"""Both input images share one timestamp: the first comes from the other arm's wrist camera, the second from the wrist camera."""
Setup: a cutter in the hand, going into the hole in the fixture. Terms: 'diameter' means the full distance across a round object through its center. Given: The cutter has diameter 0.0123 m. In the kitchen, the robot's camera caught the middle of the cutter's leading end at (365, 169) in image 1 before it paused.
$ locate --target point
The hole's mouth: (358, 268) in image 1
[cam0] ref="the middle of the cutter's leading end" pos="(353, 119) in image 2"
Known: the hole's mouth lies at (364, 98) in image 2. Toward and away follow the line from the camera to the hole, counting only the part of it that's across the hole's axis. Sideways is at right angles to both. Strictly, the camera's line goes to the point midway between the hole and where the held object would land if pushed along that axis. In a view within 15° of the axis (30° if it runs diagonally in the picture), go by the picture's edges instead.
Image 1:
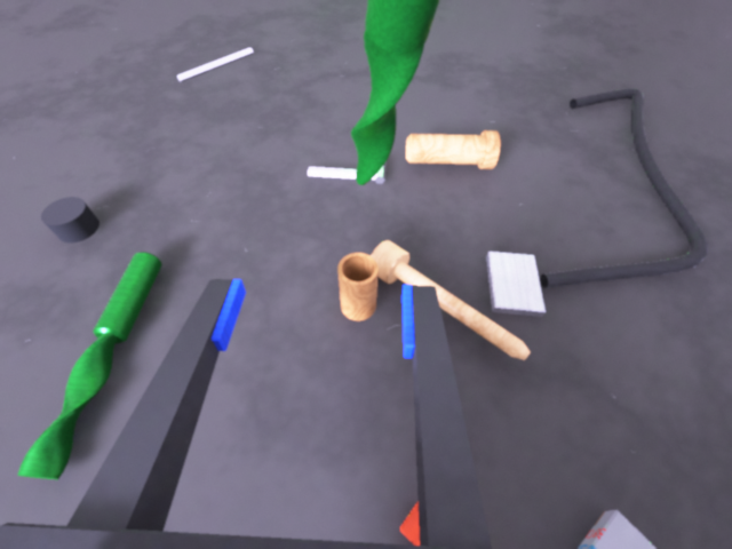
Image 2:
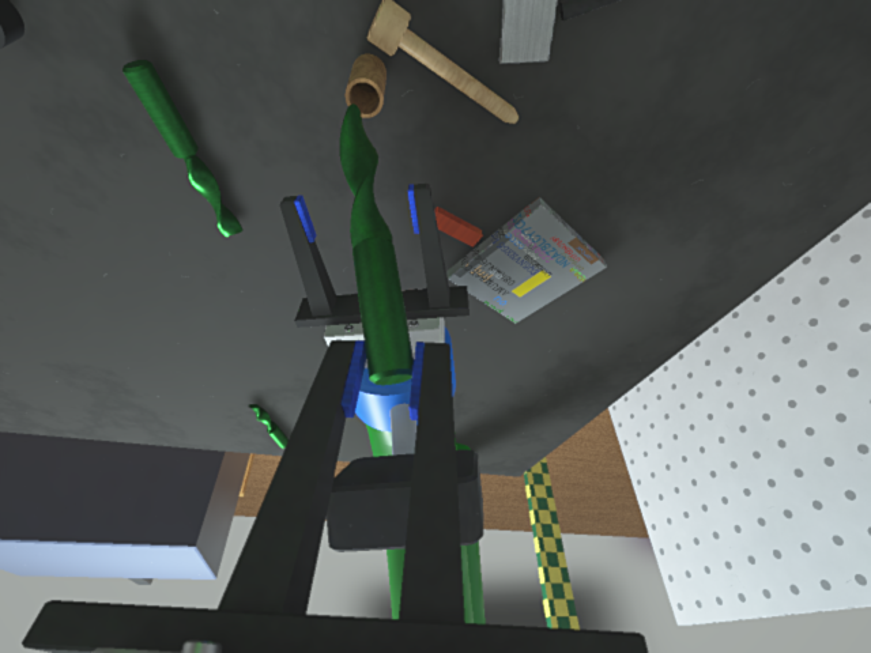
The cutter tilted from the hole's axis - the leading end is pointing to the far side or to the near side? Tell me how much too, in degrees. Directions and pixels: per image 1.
20° to the far side
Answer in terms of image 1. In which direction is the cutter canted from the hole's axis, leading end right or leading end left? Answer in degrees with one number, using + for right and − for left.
-6
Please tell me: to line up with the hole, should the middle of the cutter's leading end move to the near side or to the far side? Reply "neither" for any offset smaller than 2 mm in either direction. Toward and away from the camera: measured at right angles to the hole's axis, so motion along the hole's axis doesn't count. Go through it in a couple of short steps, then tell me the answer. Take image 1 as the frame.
Image 1: leading end at (365, 169), hole at (358, 268)
Image 2: leading end at (353, 119), hole at (364, 98)
Let g be the gap along the axis, d the offset away from image 1's camera, and s the offset to the right in image 1
s ≈ 2.7 mm
In image 1 it looks 31.5 mm out along the axis: 0.6 g + 0.8 d - 0.01 s = 31.5
In image 2 it looks 7.0 mm out along the axis: 0.39 g - 0.81 d - 0.44 s = 7.0
Solving: g = 40.2 mm, d = 9.3 mm
So: Near side
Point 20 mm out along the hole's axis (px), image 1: (357, 233)
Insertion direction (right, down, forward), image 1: [0.00, 0.60, 0.80]
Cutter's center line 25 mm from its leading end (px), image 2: (362, 179)
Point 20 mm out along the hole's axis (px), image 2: (359, 120)
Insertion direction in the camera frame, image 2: [-0.02, -0.77, 0.63]
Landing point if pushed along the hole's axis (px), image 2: (364, 73)
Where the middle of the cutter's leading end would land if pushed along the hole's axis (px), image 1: (364, 250)
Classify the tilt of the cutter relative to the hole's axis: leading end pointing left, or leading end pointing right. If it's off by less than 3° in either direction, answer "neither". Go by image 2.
Left
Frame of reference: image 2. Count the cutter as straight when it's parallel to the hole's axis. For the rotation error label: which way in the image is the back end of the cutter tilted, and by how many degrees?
Right, 15°
